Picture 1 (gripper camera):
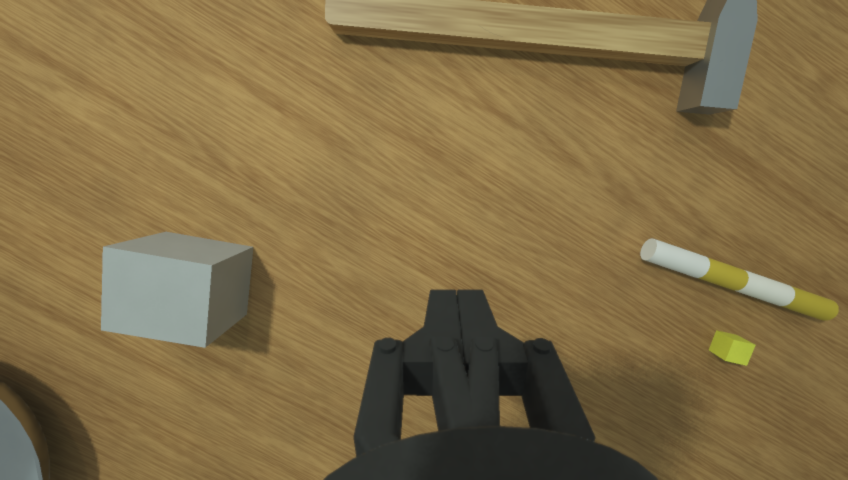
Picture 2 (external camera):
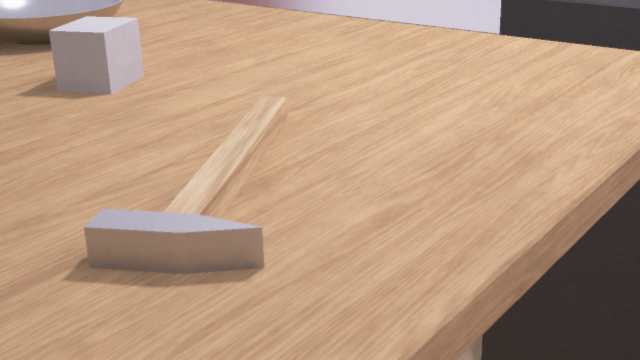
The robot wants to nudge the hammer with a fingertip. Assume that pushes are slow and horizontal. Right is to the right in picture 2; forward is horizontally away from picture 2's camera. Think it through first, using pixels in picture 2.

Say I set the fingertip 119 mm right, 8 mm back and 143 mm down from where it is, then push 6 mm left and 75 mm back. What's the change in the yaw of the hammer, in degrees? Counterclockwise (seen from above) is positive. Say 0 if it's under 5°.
Center of mass: (175, 227)
Path: (228, 139) to (206, 178)
The line of the push goes through the center of mass.
That leaves almost no lever to turn it.
Answer: 0
